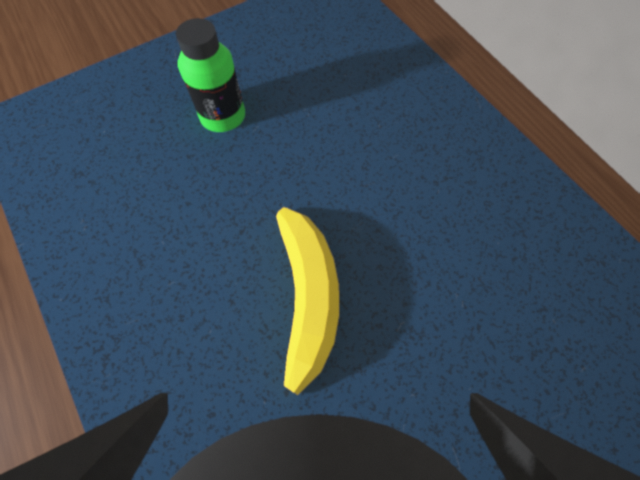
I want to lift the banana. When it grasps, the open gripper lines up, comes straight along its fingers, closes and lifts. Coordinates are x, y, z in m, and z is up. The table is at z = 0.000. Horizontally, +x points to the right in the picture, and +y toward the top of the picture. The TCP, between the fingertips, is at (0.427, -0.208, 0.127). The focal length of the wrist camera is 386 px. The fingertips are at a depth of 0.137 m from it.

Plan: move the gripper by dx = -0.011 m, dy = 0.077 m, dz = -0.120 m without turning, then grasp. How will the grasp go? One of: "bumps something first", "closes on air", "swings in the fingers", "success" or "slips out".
success

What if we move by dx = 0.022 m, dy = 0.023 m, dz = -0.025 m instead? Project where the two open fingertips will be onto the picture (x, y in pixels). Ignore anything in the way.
(246, 345) and (490, 346)

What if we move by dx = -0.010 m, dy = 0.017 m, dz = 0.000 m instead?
(149, 353) and (436, 353)
